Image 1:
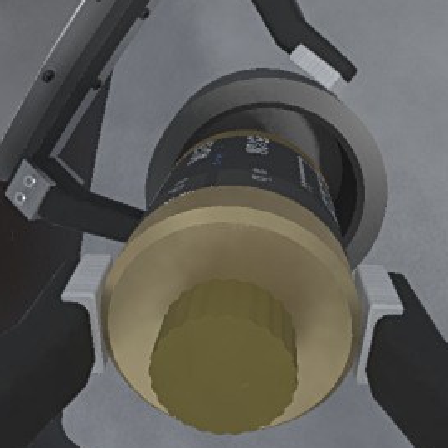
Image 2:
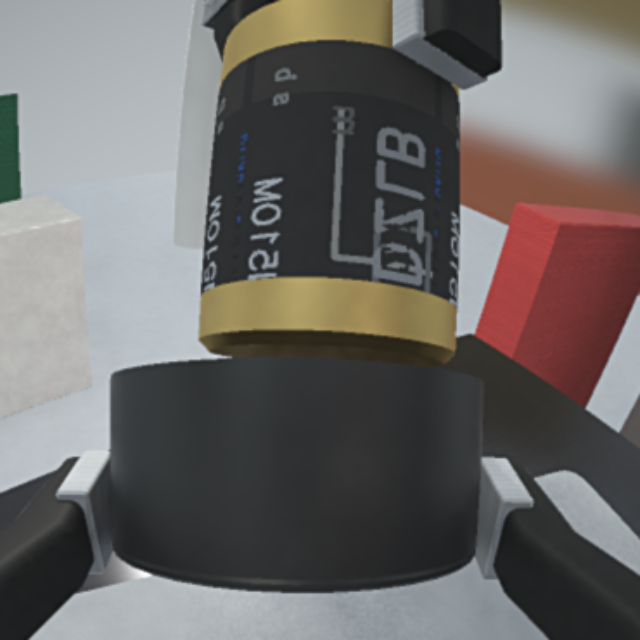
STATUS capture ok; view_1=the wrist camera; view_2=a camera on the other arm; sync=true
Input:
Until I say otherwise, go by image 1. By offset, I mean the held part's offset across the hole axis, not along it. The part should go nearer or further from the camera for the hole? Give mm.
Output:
Nearer, 1.7 mm.
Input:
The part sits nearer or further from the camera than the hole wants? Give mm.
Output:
Further, 1.7 mm.
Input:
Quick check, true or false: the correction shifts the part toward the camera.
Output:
True
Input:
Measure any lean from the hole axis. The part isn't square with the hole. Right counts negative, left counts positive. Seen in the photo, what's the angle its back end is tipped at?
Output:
3°
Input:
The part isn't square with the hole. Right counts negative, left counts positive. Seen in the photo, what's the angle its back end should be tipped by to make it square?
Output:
-3°
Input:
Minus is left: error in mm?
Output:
-6.1 mm
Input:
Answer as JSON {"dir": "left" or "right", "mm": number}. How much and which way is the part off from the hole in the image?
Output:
{"dir": "left", "mm": 6.1}
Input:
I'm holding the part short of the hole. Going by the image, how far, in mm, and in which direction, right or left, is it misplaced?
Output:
6.1 mm, left
